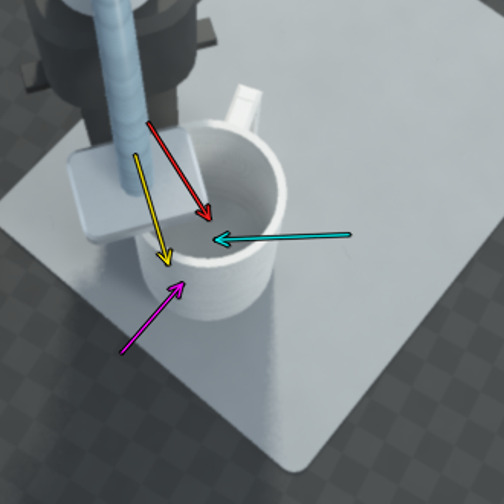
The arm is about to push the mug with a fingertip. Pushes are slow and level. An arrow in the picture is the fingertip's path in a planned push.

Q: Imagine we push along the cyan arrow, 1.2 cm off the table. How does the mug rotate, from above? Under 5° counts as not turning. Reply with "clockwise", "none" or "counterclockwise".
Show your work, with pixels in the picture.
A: The push goes from (349, 234) to (215, 239).
In the picture, it goes mostly left.
The center of mass is at (211, 219). Projected to the push's height, it's at (211, 237).
The push's line passes through the center of mass.
Pushing left, through the center of mass, slides it with almost no turn.
Answer: none
